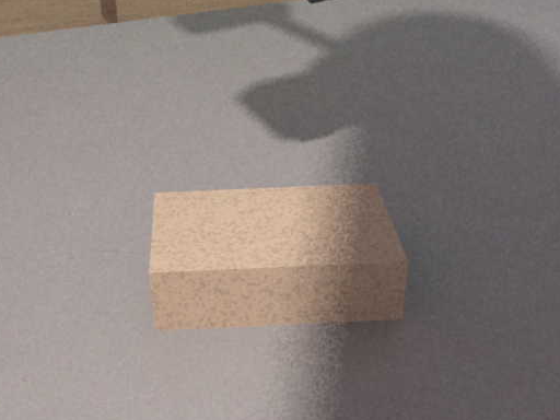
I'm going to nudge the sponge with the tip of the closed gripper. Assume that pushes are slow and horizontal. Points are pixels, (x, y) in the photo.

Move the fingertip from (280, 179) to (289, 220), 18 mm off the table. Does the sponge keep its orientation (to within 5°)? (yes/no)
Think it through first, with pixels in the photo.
In the photo, it goes mostly down.
The center of mass is at (271, 252). Projected to the push's height, it's at (271, 244).
The push's line passes right of the center of mass.
Pushing down, right of the center of mass, turns it clockwise.
Answer: no
